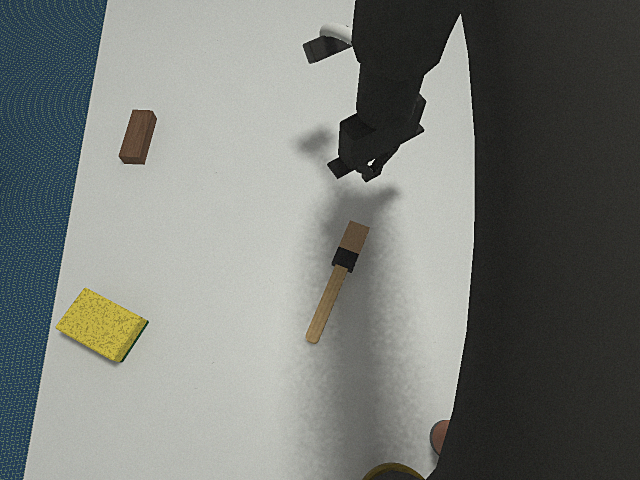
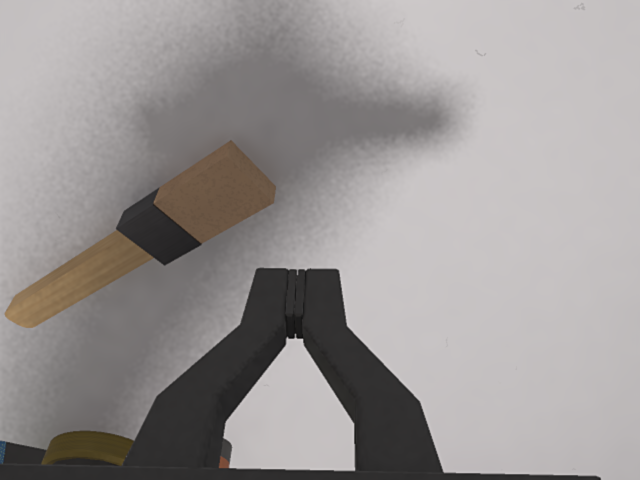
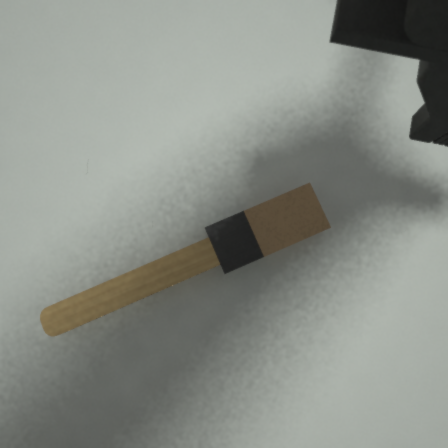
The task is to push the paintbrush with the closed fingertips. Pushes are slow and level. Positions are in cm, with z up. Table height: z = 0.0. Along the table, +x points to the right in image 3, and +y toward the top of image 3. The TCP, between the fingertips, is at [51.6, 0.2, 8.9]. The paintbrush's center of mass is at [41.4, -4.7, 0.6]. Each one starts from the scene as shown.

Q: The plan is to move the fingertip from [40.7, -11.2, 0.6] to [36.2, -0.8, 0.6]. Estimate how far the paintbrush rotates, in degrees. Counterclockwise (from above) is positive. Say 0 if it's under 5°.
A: -43

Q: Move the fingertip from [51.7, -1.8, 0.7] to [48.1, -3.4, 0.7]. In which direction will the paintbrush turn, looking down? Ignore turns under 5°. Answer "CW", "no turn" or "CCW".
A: no turn

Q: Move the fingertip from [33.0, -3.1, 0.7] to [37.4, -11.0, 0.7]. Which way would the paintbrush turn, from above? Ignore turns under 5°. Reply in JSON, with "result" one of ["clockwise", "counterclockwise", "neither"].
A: {"result": "counterclockwise"}
